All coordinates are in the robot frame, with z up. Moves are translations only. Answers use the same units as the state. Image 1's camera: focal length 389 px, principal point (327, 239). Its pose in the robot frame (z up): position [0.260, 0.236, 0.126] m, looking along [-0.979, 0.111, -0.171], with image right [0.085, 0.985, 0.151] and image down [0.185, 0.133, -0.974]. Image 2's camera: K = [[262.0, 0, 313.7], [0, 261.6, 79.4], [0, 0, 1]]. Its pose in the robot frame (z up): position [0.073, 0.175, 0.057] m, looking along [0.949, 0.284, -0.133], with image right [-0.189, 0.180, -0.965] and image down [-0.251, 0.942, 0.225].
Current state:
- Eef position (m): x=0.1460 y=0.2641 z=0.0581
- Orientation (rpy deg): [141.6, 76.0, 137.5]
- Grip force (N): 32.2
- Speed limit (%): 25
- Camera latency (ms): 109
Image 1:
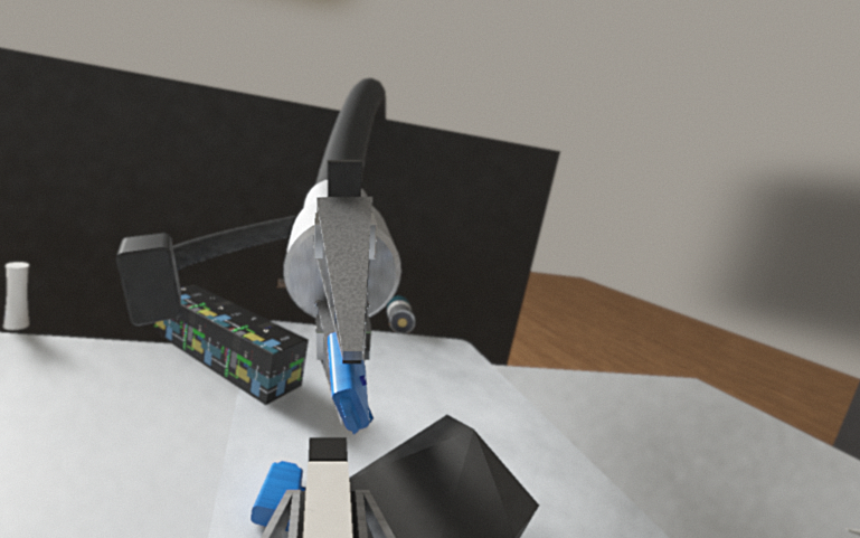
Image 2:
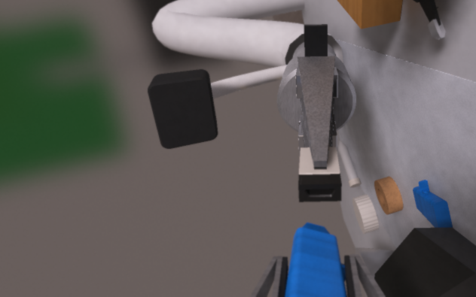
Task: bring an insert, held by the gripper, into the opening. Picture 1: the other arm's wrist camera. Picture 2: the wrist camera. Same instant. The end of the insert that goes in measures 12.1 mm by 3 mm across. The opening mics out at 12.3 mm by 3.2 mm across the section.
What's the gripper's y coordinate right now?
0.2641 m

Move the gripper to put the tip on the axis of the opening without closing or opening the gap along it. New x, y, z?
x=0.1450 y=0.2576 z=0.0546

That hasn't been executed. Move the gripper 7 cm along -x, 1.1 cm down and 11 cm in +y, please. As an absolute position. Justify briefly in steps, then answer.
Now at x=0.1460 y=0.2641 z=0.0581
Move by x=-0.0700 y=0.1100 z=-0.0110
x: 0.1460 - 0.0700 = 0.0760
y: 0.2641 + 0.1100 = 0.3741
z: 0.0581 - 0.0110 = 0.0471
=> x=0.0760 y=0.3741 z=0.0471
